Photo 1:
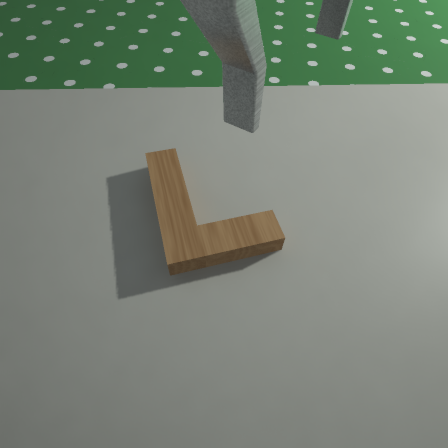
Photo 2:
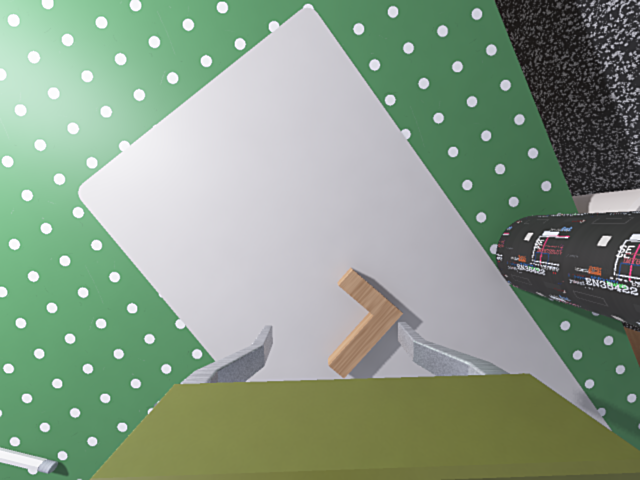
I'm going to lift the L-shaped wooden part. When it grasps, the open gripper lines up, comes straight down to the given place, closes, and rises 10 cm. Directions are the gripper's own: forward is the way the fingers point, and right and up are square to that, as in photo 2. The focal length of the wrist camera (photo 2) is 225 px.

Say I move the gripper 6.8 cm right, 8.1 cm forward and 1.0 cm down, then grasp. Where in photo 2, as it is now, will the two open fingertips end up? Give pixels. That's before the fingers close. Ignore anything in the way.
(359, 302) and (437, 300)

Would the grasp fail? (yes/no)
yes
